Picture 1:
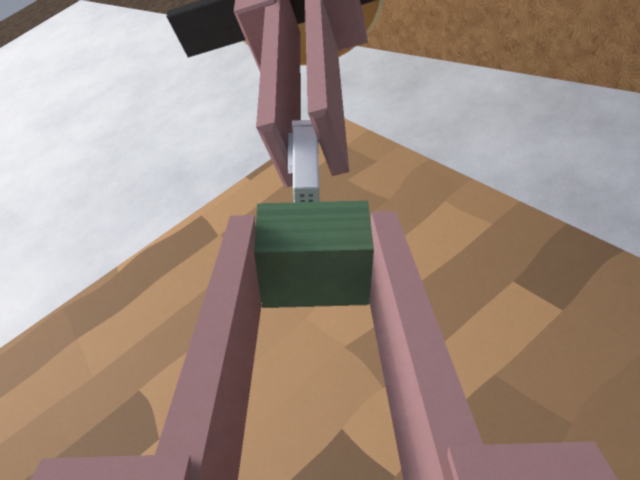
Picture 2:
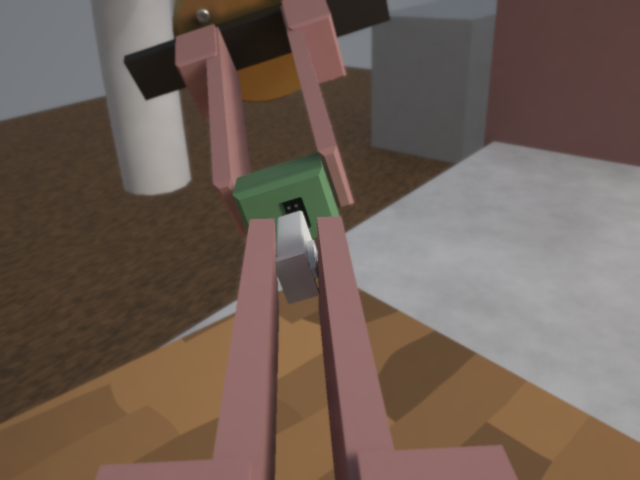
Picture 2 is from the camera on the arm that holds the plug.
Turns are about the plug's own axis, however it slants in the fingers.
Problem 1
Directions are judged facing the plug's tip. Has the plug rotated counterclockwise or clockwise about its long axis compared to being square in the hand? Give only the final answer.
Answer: clockwise

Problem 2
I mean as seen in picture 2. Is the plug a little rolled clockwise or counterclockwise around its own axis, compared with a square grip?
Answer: counterclockwise

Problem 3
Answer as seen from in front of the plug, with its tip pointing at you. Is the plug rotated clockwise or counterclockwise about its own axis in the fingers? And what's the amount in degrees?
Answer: clockwise, 16°
